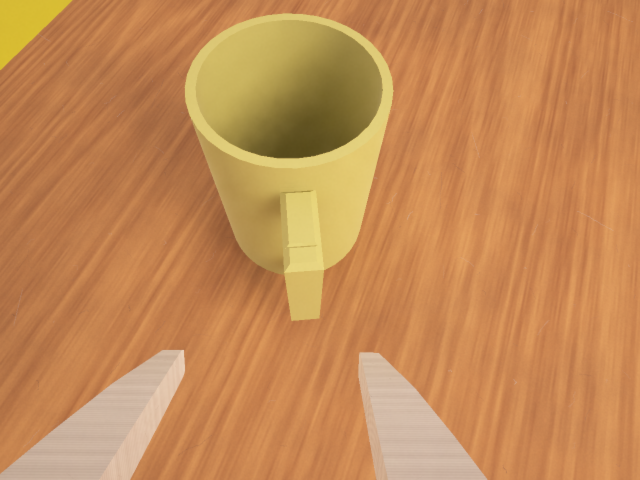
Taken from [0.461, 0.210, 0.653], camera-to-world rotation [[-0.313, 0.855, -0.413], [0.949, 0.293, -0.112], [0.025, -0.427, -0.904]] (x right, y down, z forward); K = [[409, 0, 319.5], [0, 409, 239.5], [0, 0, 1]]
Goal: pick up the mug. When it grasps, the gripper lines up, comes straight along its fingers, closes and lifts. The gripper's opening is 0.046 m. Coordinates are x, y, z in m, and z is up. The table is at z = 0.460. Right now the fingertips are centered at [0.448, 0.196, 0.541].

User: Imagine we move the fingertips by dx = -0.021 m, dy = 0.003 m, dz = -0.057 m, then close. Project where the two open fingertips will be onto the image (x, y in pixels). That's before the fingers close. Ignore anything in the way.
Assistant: [252, 335] and [364, 337]

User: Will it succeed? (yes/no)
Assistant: no
